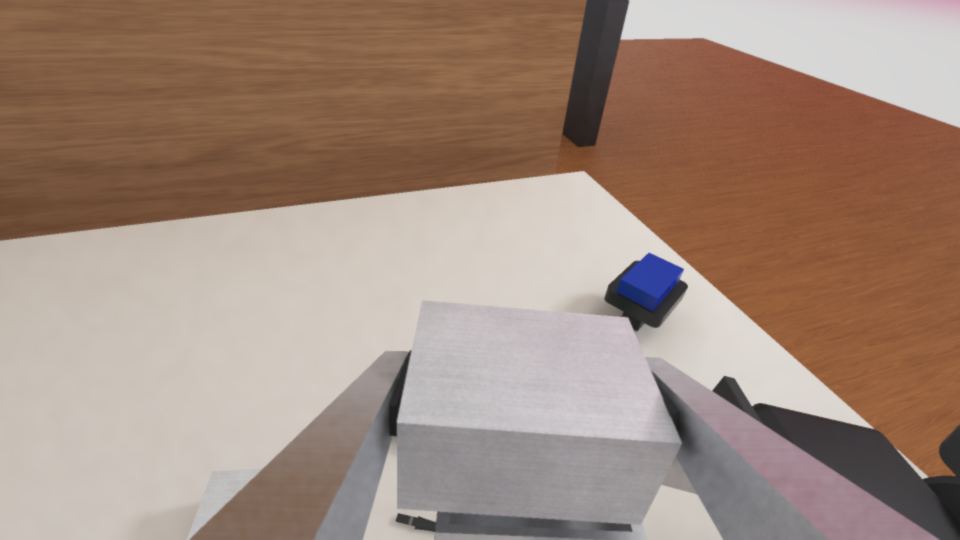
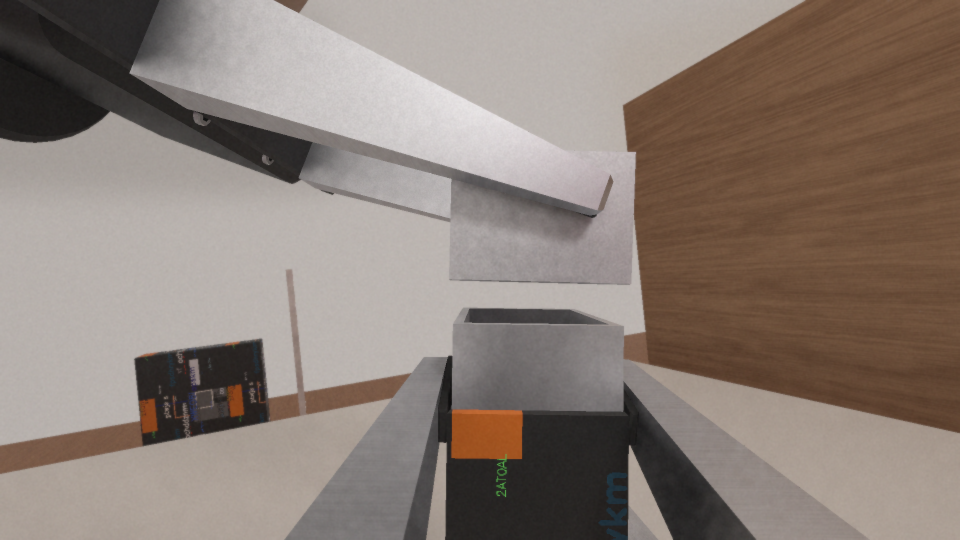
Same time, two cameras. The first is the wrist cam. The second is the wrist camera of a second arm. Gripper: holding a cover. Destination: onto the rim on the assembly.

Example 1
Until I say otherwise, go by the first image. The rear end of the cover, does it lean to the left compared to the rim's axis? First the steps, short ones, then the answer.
Leading end at [515, 442]
20 mm back along its center line: [526, 388]
If it were straight, that would be at [523, 388]
The difference has a component of 3.1 px to the right
At about 4.27 px/mm, that's 3.1 / 4.27 = 0.7 mm
Its rear end leans asin(0.7 / 20) = 2° that way, so its leading end points to the left
So: no
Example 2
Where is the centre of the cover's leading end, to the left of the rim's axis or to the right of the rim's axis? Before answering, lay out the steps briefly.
Leading end at [515, 442], rim at [535, 469]
Gap along the axis ≈ 9.8 mm
Pushed straight on, it lands at [511, 465]
Its miss has a component of 23.7 px to the left
Scale that way ≈ 3.75 px/mm
Offset = 23.7 / 3.75 = 6.3 mm
So: left
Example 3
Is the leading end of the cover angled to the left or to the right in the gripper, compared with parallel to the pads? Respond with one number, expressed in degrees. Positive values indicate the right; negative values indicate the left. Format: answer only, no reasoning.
-4
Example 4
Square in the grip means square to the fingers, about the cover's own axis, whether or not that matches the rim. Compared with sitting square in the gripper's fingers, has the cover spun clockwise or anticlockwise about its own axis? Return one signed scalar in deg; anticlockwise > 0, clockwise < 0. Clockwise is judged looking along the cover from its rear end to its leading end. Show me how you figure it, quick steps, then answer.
Across its leading end, its midline runs from [409, 435] to [619, 450]
Square in the fingers, that would run from [409, 435] to [619, 450]
So it's rolled about 0°
So: 0
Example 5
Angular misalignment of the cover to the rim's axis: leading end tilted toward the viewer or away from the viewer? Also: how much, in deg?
toward, 1°
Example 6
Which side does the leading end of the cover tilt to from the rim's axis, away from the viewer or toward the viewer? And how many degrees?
toward, 1°
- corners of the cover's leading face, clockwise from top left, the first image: [419, 379], [602, 393], [640, 525], [396, 509]
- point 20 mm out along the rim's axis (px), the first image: [544, 420]
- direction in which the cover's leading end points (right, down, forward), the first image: [-0.09, 0.85, 0.52]
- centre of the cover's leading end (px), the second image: [527, 277]
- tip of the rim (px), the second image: [526, 314]
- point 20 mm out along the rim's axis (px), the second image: [527, 238]
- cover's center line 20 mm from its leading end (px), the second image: [529, 205]
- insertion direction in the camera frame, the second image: [-0.01, 1.00, -0.02]
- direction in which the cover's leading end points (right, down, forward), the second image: [-0.03, 1.00, 0.03]
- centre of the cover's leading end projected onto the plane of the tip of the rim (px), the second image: [527, 313]
